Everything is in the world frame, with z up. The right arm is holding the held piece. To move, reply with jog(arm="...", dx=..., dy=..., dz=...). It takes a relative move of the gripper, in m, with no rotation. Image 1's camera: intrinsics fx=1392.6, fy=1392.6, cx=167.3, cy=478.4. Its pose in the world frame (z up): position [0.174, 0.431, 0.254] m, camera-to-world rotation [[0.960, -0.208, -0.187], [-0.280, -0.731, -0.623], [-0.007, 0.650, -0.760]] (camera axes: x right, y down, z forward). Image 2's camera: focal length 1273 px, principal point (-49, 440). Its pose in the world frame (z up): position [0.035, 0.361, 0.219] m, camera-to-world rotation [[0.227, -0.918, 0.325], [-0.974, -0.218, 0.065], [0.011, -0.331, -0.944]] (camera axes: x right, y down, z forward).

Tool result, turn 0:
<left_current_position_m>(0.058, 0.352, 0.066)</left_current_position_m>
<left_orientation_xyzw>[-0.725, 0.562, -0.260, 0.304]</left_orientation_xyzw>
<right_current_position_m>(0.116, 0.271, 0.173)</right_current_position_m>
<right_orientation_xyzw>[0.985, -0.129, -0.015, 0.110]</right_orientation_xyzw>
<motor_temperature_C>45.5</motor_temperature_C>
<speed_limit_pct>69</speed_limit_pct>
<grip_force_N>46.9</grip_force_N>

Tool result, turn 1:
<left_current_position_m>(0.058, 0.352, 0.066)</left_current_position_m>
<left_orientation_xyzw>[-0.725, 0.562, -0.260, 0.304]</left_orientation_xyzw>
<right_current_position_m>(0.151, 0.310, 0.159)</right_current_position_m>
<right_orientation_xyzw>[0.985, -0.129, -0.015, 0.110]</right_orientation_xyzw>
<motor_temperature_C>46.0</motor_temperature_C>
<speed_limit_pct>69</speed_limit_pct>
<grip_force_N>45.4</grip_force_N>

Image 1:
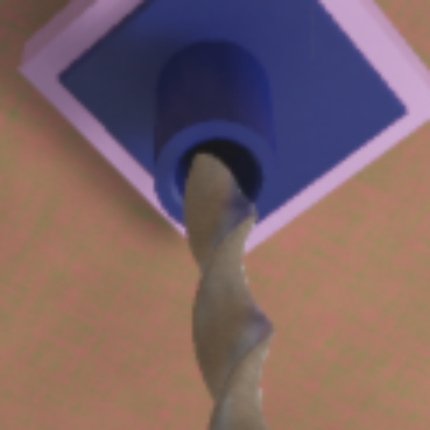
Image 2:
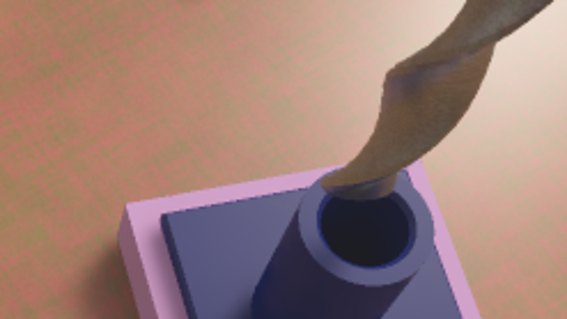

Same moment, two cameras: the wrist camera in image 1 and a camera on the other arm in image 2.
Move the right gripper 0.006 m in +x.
jog(arm="right", dx=0.006, dy=0.000, dz=0.000)
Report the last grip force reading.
45.4 N
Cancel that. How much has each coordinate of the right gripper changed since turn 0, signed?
(0.035, 0.039, -0.014)
